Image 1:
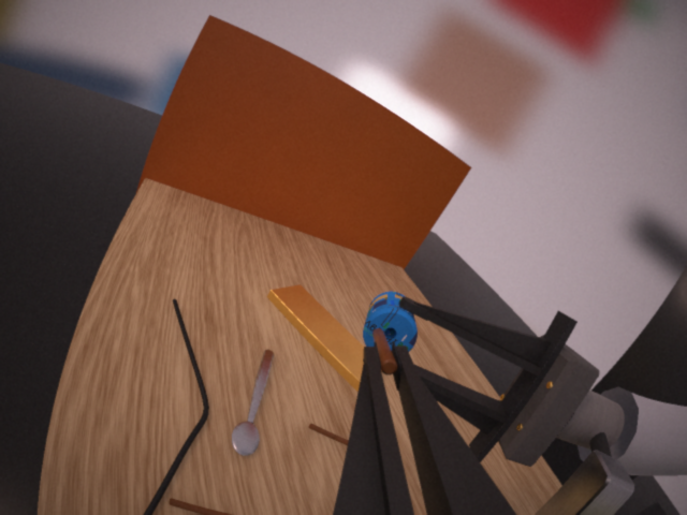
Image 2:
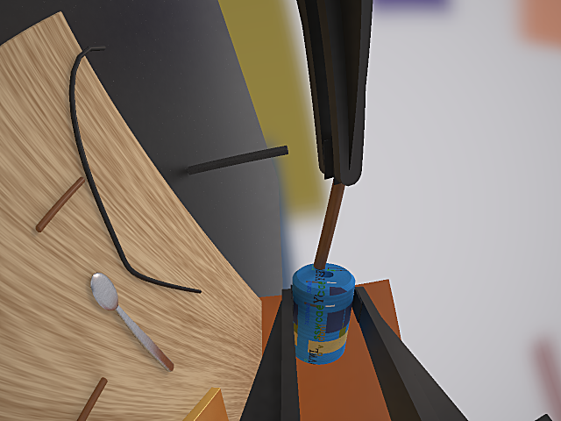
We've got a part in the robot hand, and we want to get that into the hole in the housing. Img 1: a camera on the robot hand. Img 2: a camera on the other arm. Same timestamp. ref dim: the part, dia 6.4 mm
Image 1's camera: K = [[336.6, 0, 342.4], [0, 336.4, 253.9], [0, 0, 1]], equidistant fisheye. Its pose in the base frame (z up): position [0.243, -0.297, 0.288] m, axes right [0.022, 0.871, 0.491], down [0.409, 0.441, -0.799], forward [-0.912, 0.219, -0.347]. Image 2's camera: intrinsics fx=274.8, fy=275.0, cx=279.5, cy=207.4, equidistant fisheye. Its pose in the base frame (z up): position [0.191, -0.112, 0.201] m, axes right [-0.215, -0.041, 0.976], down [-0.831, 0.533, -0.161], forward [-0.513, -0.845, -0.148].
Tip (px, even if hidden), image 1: (378, 333)
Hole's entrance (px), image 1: (390, 333)
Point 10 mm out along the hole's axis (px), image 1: (390, 339)
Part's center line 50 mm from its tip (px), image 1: (385, 355)
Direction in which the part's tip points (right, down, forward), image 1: [0.04, 0.04, 1.00]
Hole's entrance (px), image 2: (326, 274)
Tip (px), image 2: (318, 267)
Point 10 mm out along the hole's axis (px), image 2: (328, 256)
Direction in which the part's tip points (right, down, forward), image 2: [-0.17, 0.94, 0.28]
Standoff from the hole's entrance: 0.5 mm
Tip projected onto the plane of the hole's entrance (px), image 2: (318, 268)
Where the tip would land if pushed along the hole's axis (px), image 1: (378, 333)

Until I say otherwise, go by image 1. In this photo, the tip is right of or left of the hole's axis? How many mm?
Left, 7.2 mm

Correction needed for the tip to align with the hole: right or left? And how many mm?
Right, 7.2 mm

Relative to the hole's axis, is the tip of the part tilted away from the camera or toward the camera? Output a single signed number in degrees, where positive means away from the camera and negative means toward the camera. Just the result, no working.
8
